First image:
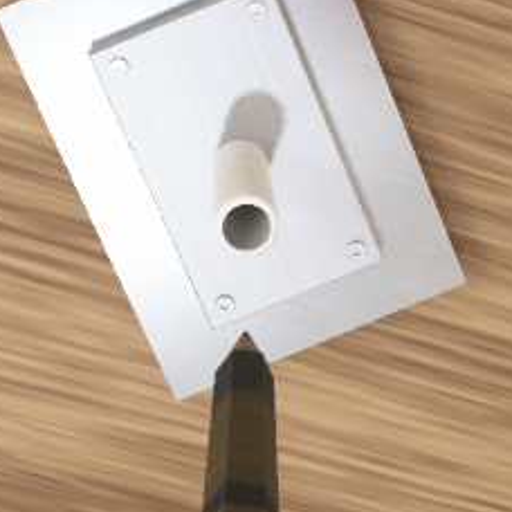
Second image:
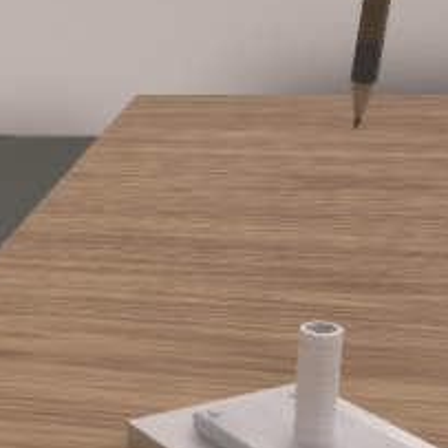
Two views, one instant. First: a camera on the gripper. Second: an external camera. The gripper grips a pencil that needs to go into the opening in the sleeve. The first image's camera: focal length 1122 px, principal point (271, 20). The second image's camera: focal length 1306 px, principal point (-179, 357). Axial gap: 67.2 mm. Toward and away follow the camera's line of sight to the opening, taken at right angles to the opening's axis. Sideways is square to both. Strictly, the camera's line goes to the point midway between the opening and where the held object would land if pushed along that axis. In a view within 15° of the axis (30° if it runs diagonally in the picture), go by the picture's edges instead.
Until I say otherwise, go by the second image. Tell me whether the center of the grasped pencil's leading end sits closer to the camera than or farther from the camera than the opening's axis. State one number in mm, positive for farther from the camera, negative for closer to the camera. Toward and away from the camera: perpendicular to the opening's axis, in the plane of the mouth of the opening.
-8.9
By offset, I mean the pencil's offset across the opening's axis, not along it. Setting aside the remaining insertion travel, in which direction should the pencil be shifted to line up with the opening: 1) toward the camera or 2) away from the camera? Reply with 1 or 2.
2
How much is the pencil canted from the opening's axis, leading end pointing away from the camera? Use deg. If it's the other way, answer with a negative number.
+4.6
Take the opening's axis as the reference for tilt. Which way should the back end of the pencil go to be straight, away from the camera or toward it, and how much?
Away from the camera, 4.6 degrees.
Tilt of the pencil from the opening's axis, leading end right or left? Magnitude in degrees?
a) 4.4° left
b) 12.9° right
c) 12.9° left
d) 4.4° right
a
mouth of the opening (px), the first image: (246, 227)
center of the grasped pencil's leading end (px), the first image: (245, 333)
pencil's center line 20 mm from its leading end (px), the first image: (244, 393)
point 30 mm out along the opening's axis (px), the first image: (253, 290)
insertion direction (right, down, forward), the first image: [-0.06, -0.18, 0.98]
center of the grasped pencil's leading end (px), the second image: (355, 128)
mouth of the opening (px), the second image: (321, 327)
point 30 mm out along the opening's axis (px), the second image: (327, 239)
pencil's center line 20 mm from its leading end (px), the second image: (366, 62)
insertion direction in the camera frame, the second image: [0.07, 0.93, 0.36]
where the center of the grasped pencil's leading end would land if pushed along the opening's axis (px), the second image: (339, 338)
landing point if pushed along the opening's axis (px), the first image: (232, 179)
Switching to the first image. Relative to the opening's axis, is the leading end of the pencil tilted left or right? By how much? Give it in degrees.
2.2° right
